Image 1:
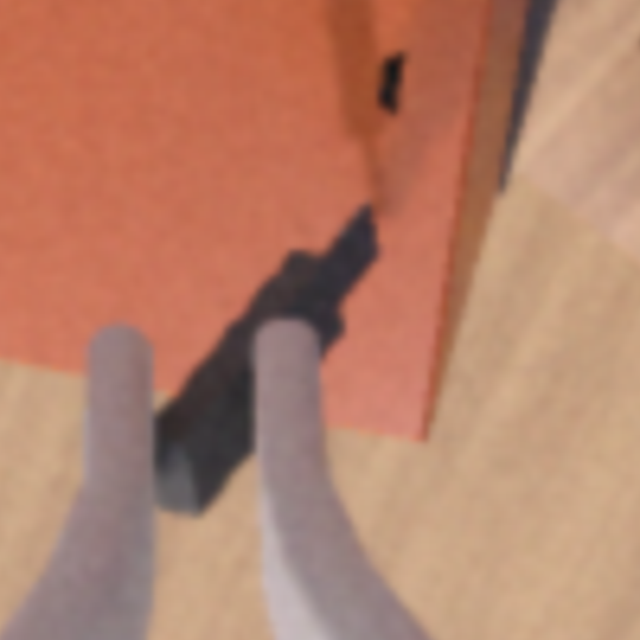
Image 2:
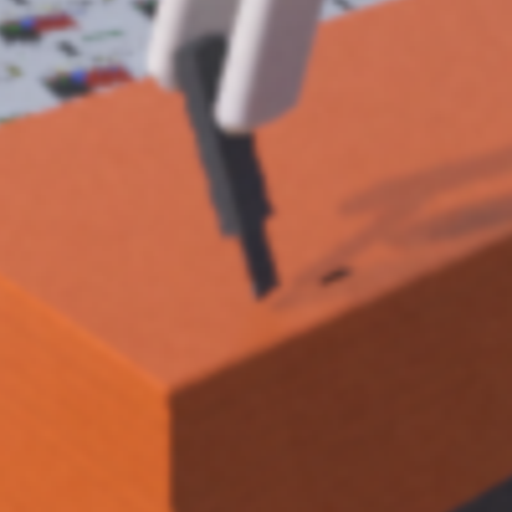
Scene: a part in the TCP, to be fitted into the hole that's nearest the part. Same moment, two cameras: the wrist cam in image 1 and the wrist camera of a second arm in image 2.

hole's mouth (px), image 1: (390, 82)
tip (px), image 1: (370, 226)
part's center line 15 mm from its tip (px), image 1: (270, 351)
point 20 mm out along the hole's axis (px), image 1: (335, 237)
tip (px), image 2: (266, 294)
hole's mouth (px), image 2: (335, 275)
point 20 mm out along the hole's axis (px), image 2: (338, 110)
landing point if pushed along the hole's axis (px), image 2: (266, 307)
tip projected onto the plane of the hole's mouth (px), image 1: (374, 214)
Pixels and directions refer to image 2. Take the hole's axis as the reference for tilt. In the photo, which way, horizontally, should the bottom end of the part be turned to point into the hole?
Left
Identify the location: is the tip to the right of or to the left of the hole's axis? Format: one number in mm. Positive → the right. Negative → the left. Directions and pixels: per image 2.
-7.5
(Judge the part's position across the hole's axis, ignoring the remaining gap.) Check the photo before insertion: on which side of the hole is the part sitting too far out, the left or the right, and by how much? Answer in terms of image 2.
The left, 7.5 mm
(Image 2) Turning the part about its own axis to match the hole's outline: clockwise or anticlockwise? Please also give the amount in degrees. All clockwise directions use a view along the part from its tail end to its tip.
15° clockwise
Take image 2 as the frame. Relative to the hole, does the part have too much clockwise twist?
No.
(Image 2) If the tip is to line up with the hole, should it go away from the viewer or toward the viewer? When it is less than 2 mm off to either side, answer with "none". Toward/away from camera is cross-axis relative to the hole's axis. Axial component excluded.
away
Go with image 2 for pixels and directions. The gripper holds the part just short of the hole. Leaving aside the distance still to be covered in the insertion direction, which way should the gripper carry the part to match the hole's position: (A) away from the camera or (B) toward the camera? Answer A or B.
A
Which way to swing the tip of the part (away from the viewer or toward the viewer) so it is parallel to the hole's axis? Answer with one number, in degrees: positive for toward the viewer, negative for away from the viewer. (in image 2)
-7
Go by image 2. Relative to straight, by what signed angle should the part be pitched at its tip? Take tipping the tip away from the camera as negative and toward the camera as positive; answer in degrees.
-7°
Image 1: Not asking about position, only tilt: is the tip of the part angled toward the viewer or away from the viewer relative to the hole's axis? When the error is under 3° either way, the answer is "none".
toward
